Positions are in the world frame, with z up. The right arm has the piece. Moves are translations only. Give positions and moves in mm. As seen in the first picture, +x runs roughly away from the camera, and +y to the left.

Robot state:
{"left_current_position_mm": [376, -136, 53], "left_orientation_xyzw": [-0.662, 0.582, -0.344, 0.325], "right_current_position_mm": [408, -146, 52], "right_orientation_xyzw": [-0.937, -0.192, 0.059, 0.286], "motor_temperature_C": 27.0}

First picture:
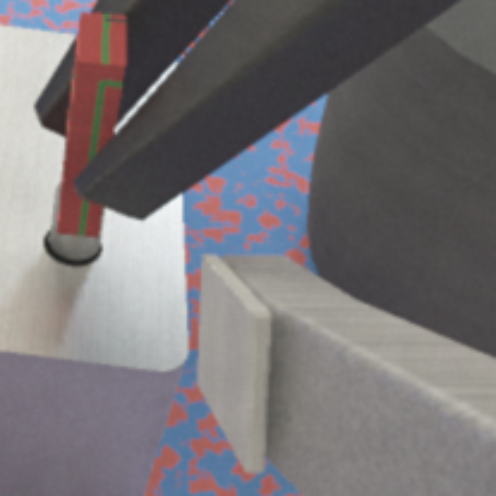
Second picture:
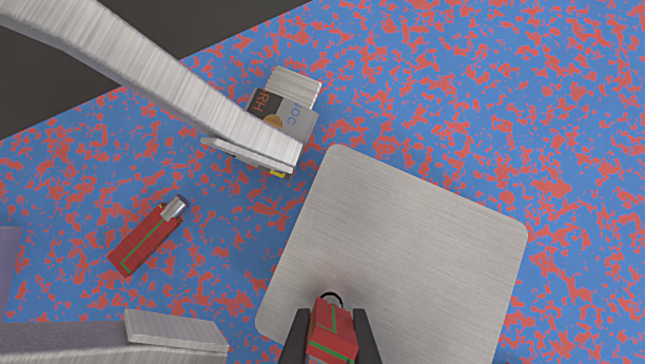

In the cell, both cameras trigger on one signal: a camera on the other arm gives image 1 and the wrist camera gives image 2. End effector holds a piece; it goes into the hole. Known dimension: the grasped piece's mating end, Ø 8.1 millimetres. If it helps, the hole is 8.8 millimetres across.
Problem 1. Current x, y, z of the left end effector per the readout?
[376, -136, 53]
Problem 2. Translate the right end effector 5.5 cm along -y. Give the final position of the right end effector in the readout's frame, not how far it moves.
[408, -201, 52]
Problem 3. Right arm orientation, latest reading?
[-0.937, -0.192, 0.059, 0.286]
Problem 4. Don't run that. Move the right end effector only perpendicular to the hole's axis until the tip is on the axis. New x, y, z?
[408, -146, 52]
